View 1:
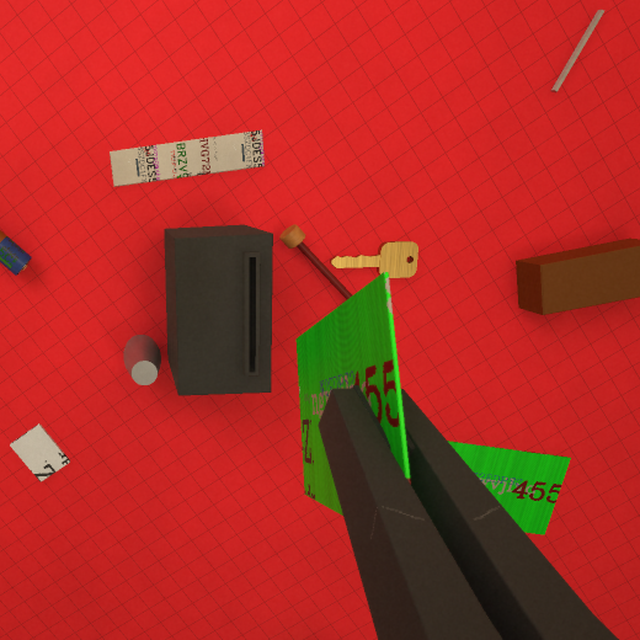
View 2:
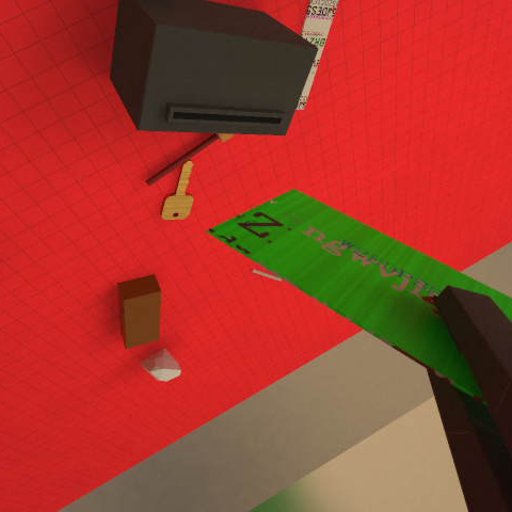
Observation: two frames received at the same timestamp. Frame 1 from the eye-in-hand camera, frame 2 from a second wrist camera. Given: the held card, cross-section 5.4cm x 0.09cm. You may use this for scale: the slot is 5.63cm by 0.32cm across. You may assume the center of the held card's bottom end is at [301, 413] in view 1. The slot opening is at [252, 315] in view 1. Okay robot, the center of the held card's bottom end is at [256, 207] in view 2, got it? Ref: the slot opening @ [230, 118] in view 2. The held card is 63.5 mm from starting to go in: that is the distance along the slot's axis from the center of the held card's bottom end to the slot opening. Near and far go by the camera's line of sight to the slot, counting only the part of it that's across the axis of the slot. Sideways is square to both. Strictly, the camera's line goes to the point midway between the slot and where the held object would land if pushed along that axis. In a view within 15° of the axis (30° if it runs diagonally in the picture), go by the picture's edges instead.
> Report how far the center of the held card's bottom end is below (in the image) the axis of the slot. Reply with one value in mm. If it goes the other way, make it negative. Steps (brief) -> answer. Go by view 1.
Tip at [301, 413], slot at [252, 315]
Gap along the axis ≈ 63.5 mm
Pushed straight in, it lands at [254, 355]
Its miss has a component of 39.5 px toward the bottom of the picture
Scale that way ≈ 2.02 px/mm
Offset = 39.5 / 2.02 = 19.6 mm
Final answer: 19.6
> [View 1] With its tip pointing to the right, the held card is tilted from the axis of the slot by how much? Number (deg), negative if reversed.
7
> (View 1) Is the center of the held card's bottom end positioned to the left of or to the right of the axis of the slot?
Right
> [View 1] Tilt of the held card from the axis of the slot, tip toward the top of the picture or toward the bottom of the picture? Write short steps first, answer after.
Tip at [301, 413]
50 mm back along its center line: [344, 409]
If it were straight, that would be at [369, 498]
The difference has a component of 77.9 px toward the top of the picture
At about 3.51 px/mm, that's 77.9 / 3.51 = 22.2 mm
Its rear end leans asin(22.2 / 50) = 26° that way, so its tip points toward the bottom of the picture
Final answer: Down
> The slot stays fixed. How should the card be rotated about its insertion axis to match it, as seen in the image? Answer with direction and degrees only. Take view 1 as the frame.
counterclockwise 3 degrees
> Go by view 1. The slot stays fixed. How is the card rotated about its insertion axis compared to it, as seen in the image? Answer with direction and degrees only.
clockwise 3 degrees
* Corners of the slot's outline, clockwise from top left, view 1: [249, 257], [256, 256], [255, 372], [248, 372]
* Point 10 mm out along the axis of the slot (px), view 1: [258, 321]
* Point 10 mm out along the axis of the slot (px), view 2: [239, 129]
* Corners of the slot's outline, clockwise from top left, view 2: [174, 111], [282, 118], [279, 123], [172, 118]
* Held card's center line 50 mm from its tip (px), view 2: [396, 284]
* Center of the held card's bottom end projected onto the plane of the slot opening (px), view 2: [190, 118]
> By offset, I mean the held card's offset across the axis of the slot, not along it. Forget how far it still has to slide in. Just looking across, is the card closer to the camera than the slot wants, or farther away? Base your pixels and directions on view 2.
closer
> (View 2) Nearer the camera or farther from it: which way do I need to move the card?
Farther from it.
